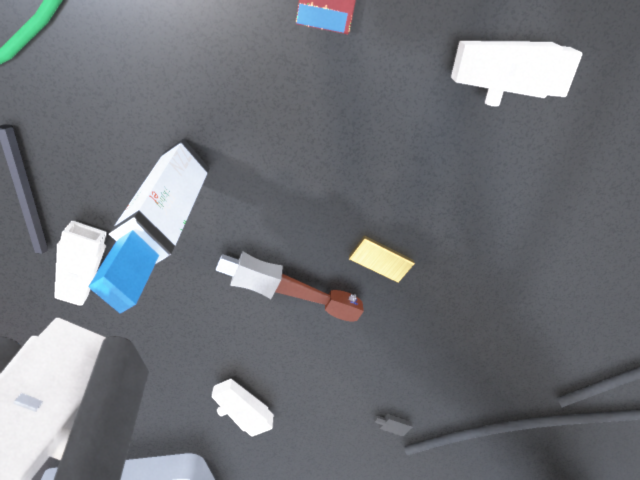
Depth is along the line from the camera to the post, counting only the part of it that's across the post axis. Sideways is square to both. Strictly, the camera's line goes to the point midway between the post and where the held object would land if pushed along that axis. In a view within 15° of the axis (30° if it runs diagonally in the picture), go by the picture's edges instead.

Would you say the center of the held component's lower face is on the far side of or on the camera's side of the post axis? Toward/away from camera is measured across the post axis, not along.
far side

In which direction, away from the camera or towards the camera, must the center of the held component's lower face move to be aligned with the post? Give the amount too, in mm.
1.5 mm towards

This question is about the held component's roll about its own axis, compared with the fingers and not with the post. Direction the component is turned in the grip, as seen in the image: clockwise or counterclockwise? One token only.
clockwise

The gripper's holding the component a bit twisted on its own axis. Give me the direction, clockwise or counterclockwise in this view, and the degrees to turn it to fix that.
Counterclockwise, 27°

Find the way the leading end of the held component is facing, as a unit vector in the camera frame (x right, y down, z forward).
[0.07, -0.45, 0.89]

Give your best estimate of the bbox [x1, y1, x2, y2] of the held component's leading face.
[47, 316, 120, 371]

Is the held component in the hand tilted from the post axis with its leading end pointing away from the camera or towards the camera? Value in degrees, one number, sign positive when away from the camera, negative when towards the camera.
+3

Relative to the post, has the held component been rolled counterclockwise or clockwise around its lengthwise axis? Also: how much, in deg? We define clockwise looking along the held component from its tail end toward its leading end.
30° counterclockwise

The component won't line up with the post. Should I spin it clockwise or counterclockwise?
Spin it 30° clockwise.

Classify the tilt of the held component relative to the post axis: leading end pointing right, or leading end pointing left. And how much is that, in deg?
8° right

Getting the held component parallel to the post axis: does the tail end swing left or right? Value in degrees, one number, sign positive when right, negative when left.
+8

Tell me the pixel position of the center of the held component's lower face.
(83, 344)

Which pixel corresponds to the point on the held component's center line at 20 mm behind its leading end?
(39, 399)

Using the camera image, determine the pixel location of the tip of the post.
(110, 298)

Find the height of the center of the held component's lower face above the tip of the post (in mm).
18.1

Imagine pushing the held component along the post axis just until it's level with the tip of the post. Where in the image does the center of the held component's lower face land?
(108, 300)
